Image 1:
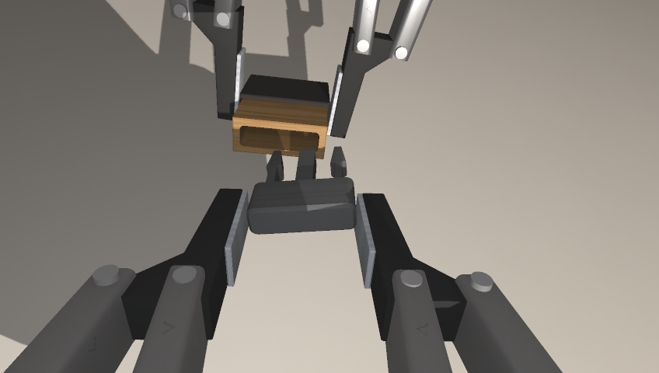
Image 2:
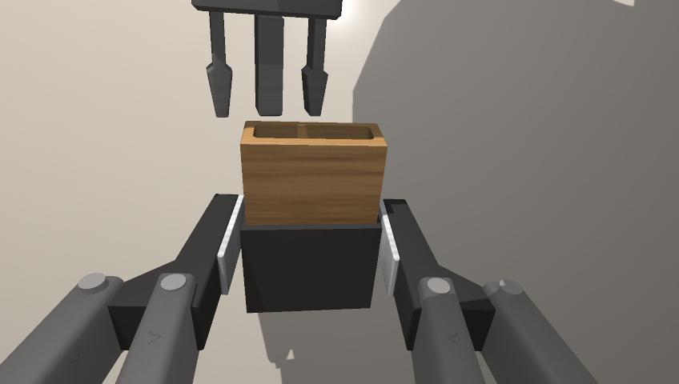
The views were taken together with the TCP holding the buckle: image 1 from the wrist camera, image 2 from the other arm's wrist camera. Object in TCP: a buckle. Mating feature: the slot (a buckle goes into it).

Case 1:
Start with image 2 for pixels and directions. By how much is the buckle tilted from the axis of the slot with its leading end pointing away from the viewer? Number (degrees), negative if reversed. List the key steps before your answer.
Leading end at (268, 112)
20 mm back along its center line: (268, 27)
If it were straight, that would be at (266, 28)
The difference has a component of 1.1 px away from the viewer
At about 0.83 px/mm, that's 1.1 / 0.83 = 1.3 mm
Its rear end leans asin(1.3 / 20) = 4° that way, so its leading end points toward the viewer
Answer: -4
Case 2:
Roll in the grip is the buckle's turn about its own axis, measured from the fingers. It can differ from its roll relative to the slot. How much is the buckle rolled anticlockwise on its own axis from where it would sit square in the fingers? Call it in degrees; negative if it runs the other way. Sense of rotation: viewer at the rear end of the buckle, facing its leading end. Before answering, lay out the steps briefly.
Across its leading end, its midline runs from (215, 112) to (317, 112)
Square in the fingers, that would run from (215, 110) to (318, 114)
So it's rolled about 8° anticlockwise
Answer: 8
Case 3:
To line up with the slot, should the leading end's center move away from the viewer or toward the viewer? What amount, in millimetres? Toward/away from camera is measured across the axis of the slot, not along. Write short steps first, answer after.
Image 2: leading end at (268, 112), slot at (314, 131)
Image 1: leading end at (308, 156), slot at (279, 139)
Let g be the gap along the axis, d the offset away from image 2's camera, and s the offset to the right in image 2
s ≈ -11.4 mm
In image 2 it looks 4.3 mm out along the axis: 0.92 g + 0.4 d + 0.02 s = 4.3
In image 1 it looks 3.9 mm out along the axis: 0.41 g + 0.91 d + 0.12 s = 3.9
Solving: g = 3.0 mm, d = 4.4 mm
Answer: toward, 4.4 mm
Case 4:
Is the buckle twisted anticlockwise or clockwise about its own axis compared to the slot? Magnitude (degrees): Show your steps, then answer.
Across its leading end, its midline runs from (215, 112) to (317, 112)
Matched to the slot, that would run from (216, 109) to (319, 115)
So it's rolled about 11° anticlockwise
Answer: anticlockwise, 11°
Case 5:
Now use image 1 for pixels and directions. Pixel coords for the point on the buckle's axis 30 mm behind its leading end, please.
(303, 203)
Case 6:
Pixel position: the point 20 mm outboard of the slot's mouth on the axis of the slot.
(274, 163)
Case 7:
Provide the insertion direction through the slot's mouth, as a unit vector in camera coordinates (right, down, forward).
[-0.03, -0.51, 0.86]
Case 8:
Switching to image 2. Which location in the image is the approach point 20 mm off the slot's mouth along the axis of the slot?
(317, 49)
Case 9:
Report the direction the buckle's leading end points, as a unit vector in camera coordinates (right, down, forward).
[-0.09, 0.88, 0.47]
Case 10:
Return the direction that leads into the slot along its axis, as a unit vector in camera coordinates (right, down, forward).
[-0.07, 0.85, 0.53]
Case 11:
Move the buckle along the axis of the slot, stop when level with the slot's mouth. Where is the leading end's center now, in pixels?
(268, 123)
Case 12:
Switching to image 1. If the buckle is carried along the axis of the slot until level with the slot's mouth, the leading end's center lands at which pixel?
(308, 153)
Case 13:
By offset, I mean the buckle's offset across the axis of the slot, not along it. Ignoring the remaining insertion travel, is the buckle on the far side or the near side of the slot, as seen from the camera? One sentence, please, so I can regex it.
It is on the far side.
